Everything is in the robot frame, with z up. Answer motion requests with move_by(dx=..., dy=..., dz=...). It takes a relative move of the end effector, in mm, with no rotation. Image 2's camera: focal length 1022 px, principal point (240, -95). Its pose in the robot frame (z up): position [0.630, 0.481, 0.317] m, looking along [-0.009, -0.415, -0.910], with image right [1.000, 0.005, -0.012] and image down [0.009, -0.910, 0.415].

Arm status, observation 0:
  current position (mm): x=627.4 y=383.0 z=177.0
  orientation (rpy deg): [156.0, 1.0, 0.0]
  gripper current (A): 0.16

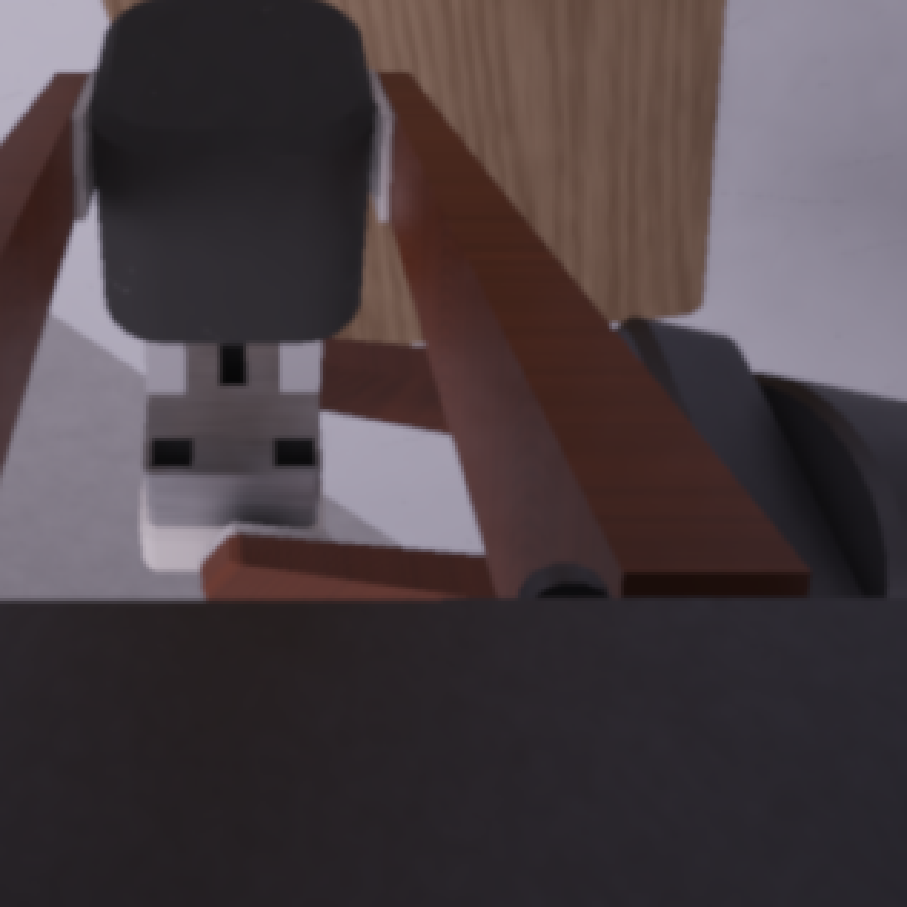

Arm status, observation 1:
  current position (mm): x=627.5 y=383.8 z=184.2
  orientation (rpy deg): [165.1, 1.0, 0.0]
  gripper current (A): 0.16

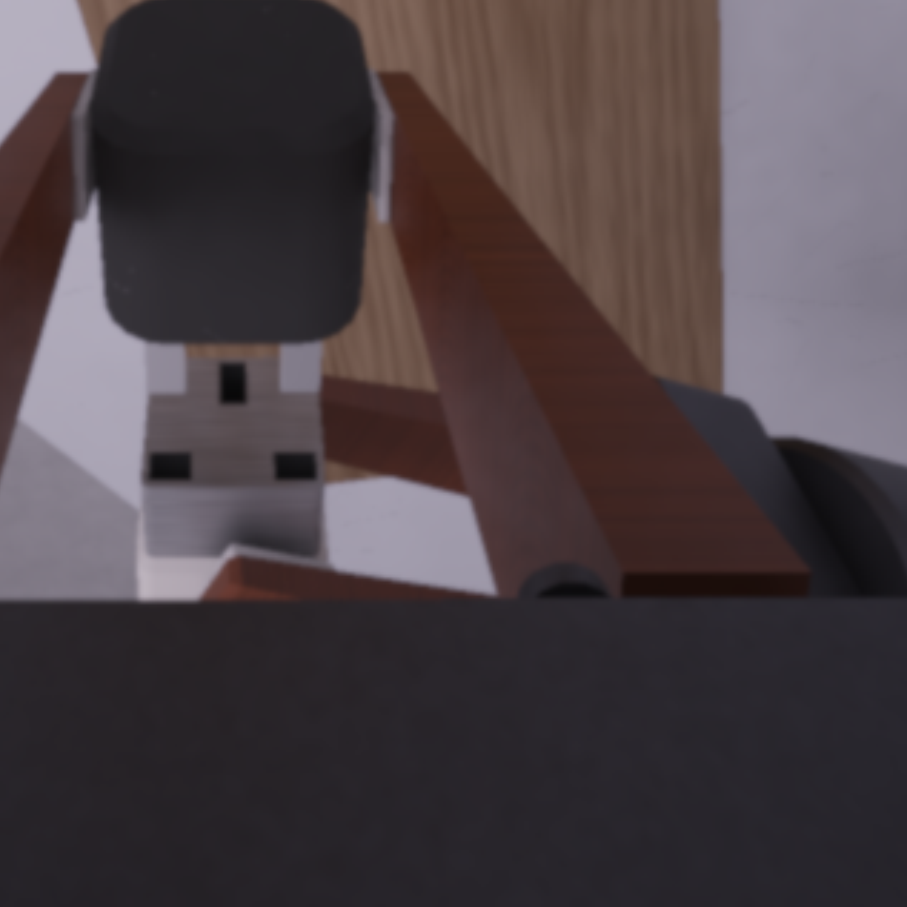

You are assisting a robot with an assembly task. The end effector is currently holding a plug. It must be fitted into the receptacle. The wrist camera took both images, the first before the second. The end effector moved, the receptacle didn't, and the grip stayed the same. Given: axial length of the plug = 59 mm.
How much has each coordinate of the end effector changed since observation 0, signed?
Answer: x=0.1 y=0.8 z=7.2
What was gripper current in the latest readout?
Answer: 0.16 A
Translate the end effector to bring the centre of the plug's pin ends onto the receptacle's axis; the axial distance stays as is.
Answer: move_by(dx=0.0, dy=0.0, dz=-0.4)
